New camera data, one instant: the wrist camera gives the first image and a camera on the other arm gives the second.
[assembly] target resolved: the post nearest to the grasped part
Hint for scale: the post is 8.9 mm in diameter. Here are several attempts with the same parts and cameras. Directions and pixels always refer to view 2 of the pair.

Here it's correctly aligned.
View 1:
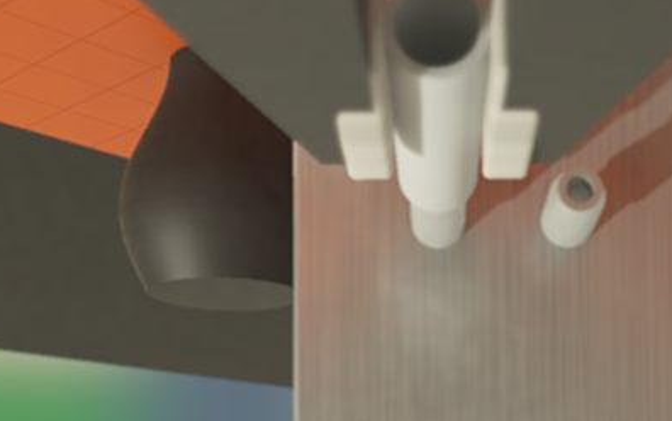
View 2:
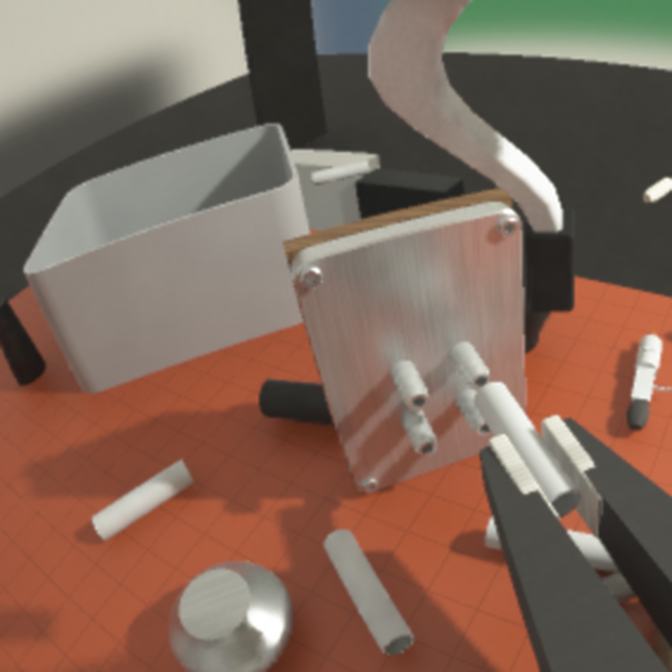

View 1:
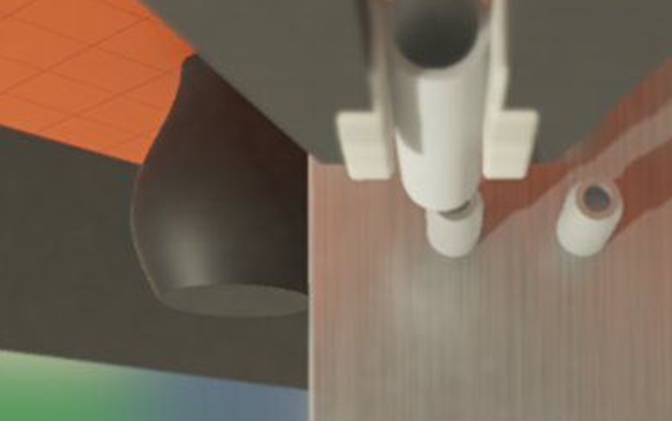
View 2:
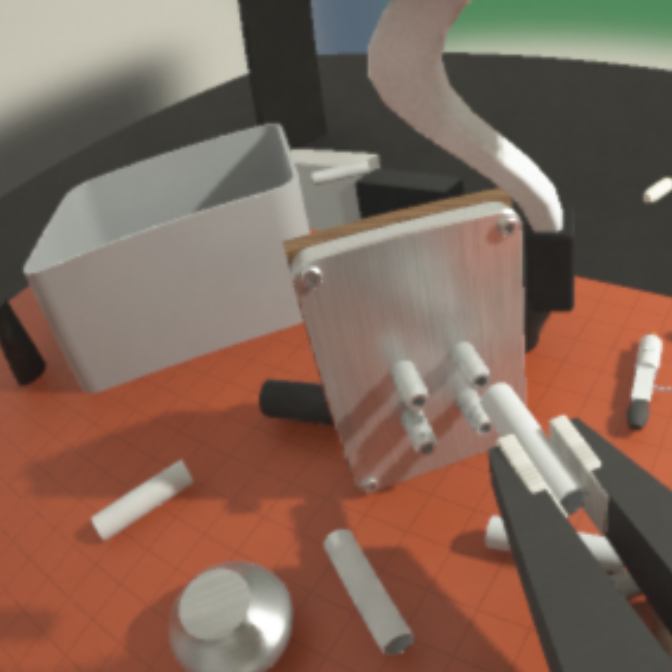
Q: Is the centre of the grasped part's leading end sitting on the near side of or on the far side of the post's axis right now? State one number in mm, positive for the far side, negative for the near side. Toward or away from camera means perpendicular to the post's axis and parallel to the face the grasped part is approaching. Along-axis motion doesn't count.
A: +2
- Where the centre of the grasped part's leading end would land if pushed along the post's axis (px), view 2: (487, 384)
